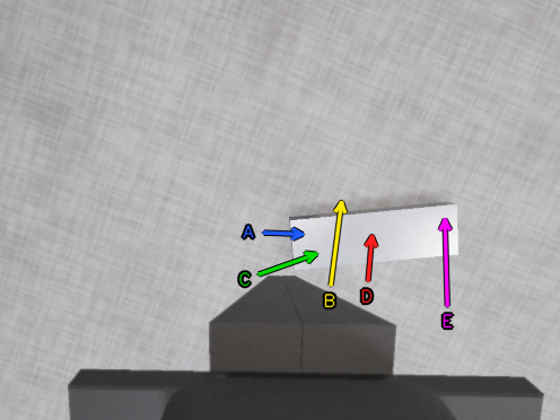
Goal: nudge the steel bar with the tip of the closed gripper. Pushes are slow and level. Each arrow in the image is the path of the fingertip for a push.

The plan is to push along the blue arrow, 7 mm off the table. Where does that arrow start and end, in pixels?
From (264, 232) to (302, 234)

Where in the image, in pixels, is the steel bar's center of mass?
(371, 235)

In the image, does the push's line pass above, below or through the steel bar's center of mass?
Through it

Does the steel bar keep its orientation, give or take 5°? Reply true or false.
true
